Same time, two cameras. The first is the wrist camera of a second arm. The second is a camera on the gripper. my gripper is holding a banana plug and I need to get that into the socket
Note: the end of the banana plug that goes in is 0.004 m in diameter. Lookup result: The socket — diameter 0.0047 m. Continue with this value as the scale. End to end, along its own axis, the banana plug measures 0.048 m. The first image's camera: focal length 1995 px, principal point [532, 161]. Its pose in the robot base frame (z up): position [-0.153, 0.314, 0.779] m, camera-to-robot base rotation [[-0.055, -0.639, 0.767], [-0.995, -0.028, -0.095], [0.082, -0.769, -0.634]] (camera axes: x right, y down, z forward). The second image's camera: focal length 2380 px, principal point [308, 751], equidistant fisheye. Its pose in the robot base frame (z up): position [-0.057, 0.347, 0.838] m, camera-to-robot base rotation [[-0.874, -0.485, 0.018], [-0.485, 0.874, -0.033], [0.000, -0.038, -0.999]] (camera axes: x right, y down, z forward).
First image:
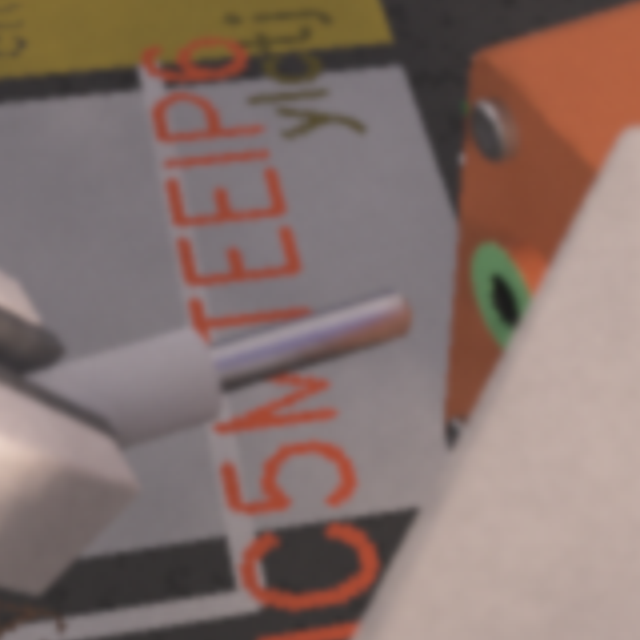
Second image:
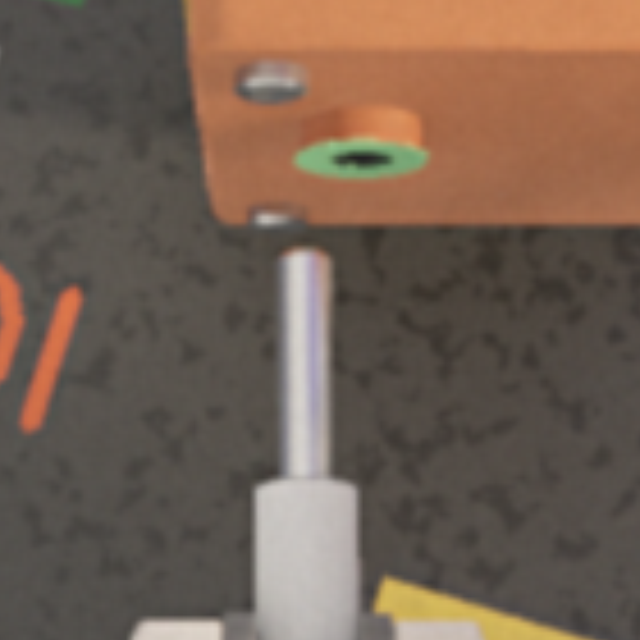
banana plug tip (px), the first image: [403, 311]
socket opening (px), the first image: [504, 301]
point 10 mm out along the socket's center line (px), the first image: [396, 342]
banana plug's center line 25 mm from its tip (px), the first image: [114, 400]
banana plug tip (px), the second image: [303, 254]
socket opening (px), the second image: [361, 159]
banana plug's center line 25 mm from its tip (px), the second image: [307, 586]
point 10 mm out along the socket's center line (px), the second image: [363, 290]
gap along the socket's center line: 6.8 mm
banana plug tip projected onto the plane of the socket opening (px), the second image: [302, 166]
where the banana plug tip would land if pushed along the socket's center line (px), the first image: [475, 284]
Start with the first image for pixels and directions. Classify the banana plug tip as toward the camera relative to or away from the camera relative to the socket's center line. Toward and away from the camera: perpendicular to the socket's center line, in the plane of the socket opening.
away
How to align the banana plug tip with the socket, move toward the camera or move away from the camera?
toward
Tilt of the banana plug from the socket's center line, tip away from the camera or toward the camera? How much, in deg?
away, 4 deg
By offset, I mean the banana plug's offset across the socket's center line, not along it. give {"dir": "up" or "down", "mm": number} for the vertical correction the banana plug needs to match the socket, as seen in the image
{"dir": "down", "mm": 2.1}
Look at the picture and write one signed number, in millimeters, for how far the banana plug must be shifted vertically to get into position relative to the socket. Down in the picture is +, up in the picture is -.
+2.1 mm
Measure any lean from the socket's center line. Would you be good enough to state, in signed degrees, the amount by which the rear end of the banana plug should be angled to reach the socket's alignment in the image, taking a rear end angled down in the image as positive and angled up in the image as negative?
+3°
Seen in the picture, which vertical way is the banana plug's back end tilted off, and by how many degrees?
Up, 3°
